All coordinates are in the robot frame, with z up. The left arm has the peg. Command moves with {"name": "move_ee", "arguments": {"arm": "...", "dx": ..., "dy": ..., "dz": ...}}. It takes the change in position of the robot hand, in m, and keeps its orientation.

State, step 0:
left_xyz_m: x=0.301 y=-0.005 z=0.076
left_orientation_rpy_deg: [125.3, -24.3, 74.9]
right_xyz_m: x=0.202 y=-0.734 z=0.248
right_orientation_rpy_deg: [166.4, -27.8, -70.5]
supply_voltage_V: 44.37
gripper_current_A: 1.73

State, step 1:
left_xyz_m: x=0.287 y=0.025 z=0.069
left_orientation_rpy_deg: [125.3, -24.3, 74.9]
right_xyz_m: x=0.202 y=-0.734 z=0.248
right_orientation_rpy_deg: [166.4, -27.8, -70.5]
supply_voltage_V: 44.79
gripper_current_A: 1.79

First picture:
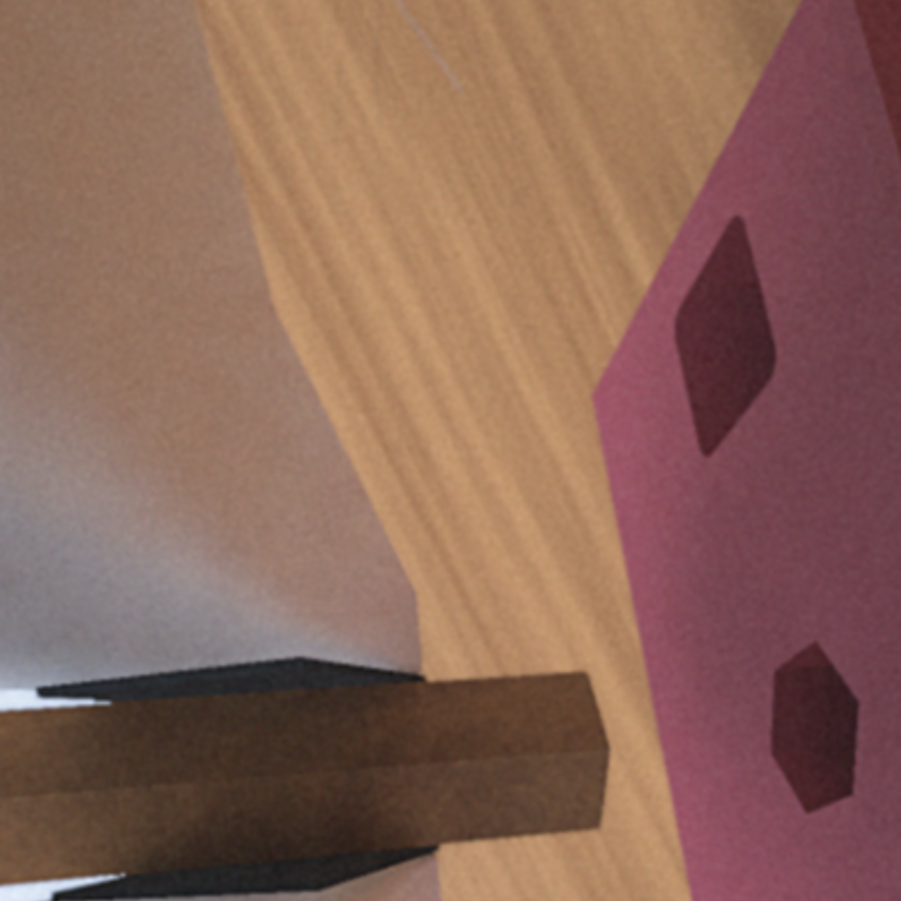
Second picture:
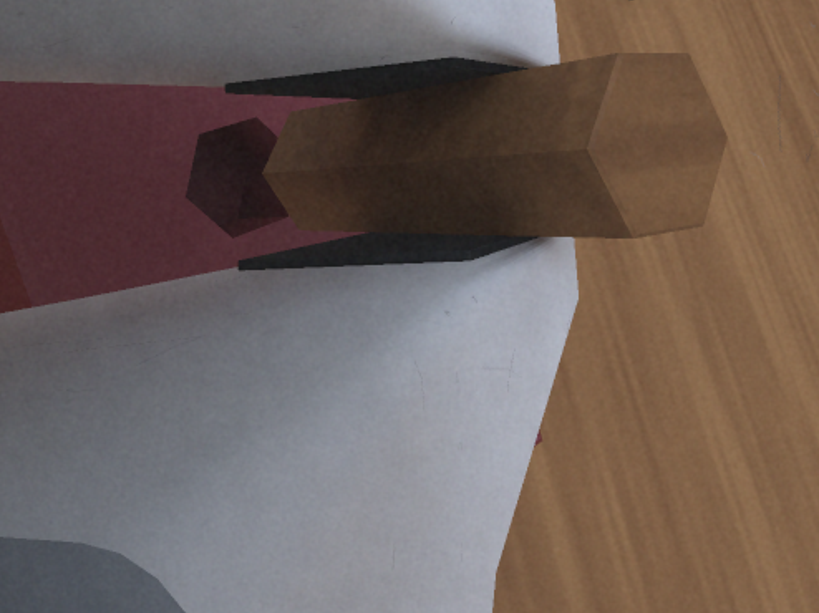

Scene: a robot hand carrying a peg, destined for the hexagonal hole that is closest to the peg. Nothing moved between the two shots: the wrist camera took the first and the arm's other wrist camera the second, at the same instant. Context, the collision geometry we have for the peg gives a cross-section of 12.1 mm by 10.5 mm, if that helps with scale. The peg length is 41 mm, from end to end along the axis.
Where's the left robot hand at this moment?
x=0.287 y=0.025 z=0.069

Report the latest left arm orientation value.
[125.3, -24.3, 74.9]
